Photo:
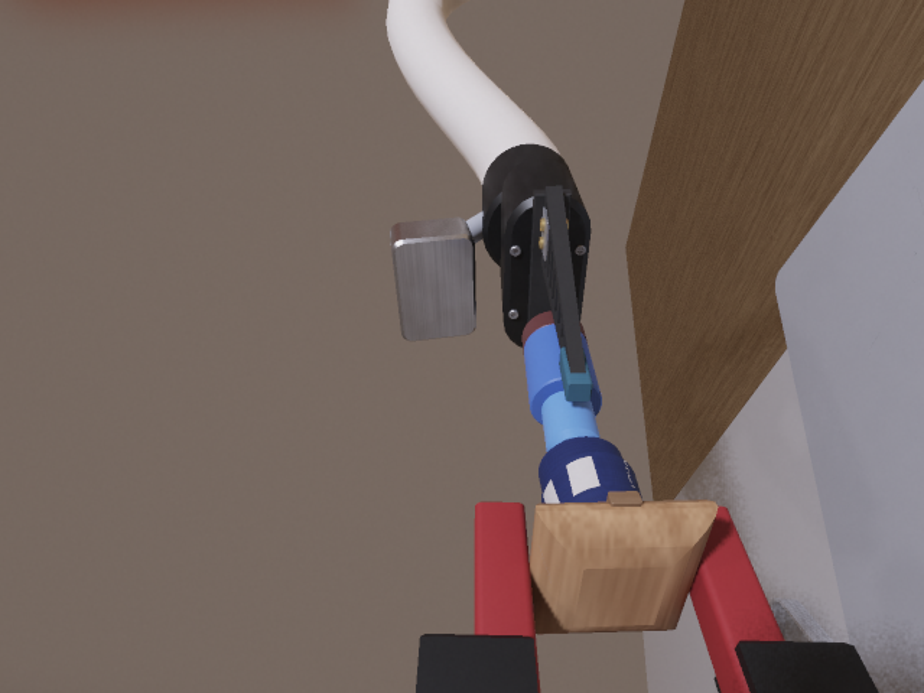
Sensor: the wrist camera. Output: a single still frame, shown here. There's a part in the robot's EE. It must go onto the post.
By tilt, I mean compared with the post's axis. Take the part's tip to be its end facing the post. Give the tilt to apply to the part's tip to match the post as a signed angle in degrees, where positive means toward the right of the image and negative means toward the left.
+5°
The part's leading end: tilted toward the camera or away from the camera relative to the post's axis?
Away
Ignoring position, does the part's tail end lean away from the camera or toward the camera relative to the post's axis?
Toward
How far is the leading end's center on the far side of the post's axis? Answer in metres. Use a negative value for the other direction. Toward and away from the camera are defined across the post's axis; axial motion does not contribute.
-0.0073
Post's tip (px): [574, 452]
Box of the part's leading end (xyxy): [538, 435, 622, 498]
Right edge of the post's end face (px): [596, 449]
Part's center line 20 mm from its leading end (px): [597, 524]
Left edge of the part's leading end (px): [538, 476]
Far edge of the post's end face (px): [577, 466]
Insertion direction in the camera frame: [0.03, -0.59, 0.81]
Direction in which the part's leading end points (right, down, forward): [-0.03, -0.52, 0.86]
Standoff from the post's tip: 0.0129 m
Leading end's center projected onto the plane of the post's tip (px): [574, 435]
